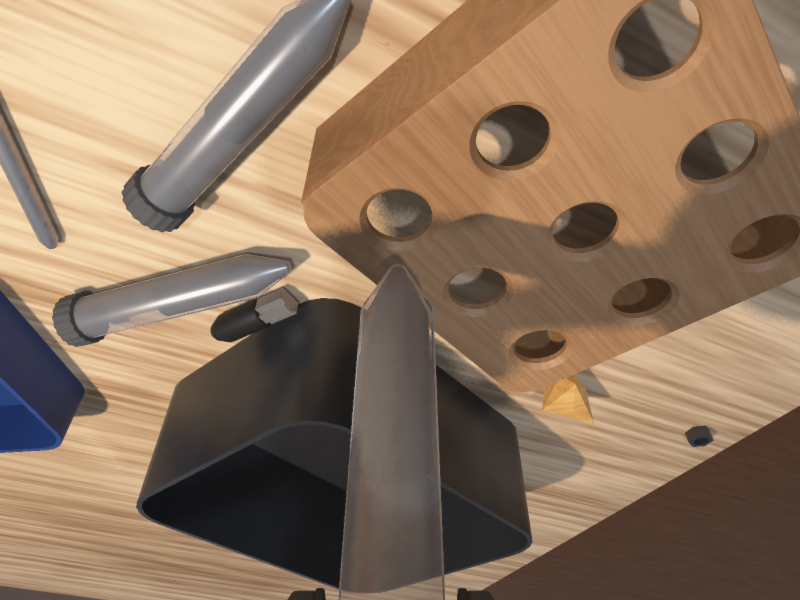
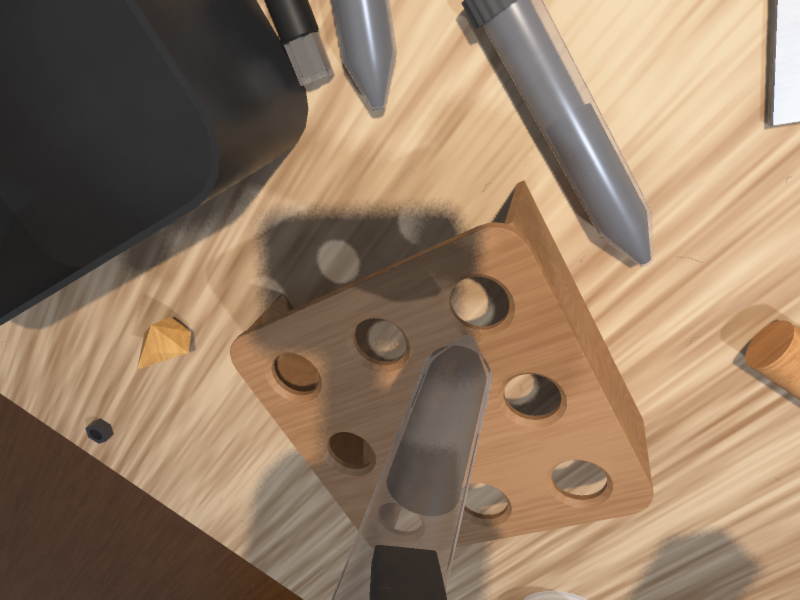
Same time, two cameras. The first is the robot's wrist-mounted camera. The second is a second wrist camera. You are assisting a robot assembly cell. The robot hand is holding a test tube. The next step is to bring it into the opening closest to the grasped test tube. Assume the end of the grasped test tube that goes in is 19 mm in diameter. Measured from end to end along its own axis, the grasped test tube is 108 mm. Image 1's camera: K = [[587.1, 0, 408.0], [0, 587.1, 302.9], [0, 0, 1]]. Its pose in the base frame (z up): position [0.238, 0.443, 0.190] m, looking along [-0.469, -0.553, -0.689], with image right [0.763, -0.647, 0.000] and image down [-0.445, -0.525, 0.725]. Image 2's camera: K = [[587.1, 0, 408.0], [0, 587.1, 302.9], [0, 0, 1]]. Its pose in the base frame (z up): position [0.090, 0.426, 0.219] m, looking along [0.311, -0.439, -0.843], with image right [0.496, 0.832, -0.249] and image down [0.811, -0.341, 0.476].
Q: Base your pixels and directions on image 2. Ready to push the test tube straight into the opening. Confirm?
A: Yes. It's lined up and straight, so guide it straight in.
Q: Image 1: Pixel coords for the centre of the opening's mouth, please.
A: (399, 220)
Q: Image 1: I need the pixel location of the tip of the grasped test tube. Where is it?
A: (397, 270)
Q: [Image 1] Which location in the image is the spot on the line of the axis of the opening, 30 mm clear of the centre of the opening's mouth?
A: (398, 290)
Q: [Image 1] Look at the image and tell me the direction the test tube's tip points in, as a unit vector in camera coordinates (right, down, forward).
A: [0.00, -0.72, 0.69]
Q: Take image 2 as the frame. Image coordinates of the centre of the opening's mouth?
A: (478, 306)
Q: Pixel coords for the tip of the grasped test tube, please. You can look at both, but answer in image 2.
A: (467, 341)
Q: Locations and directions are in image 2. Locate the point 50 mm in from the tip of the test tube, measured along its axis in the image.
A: (432, 457)
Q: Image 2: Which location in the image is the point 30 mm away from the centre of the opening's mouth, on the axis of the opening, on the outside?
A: (462, 356)
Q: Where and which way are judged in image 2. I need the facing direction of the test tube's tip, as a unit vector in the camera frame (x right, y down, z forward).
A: [0.25, -0.48, 0.84]
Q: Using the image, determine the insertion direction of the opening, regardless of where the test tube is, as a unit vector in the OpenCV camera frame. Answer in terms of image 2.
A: [0.25, -0.48, 0.84]
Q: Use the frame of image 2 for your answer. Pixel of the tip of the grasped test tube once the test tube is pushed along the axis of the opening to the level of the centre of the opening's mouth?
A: (478, 306)
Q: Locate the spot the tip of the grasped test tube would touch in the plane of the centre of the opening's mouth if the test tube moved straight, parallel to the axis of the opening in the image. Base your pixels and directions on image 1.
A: (398, 220)
